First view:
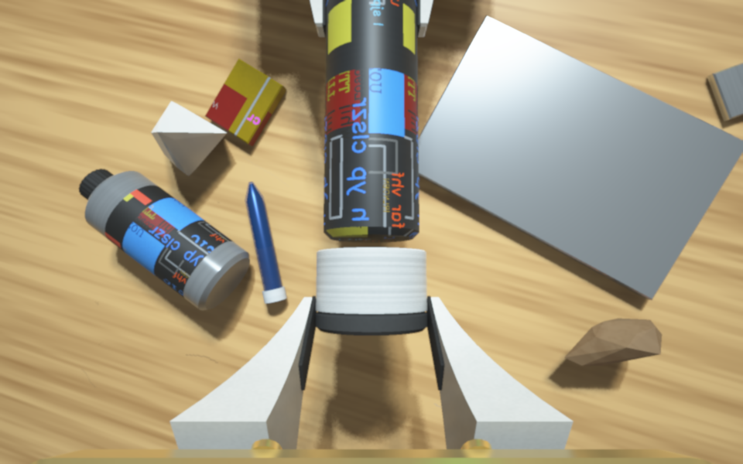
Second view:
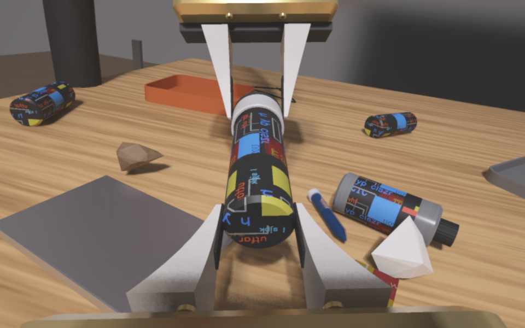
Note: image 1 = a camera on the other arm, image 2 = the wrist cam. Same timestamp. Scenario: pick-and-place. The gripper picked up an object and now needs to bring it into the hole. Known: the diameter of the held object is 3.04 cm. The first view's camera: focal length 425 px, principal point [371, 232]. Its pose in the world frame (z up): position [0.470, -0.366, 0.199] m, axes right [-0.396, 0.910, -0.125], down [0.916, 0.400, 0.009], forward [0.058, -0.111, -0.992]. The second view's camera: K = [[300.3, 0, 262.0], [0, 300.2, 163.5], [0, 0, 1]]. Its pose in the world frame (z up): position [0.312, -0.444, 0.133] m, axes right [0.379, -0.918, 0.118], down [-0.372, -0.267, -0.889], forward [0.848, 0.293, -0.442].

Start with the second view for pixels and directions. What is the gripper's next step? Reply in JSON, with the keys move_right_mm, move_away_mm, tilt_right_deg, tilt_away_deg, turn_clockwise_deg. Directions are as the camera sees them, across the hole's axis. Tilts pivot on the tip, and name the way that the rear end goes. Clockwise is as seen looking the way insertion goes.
{"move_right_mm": 0.0, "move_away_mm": 0.0, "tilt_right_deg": 0, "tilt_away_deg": 0, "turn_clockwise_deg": 0}
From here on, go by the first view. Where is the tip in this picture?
[371, 238]
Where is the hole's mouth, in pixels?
[371, 251]
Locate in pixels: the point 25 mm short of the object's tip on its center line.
[371, 162]
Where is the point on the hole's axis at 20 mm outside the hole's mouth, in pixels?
[371, 189]
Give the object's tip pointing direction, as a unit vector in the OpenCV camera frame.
[0.00, 0.99, -0.11]
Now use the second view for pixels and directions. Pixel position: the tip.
[257, 132]
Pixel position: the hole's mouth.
[257, 129]
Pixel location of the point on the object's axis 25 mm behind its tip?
[258, 153]
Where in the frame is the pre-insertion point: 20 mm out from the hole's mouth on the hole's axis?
[257, 145]
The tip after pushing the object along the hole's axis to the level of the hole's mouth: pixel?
[257, 129]
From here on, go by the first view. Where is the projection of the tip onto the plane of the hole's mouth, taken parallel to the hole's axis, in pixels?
[371, 251]
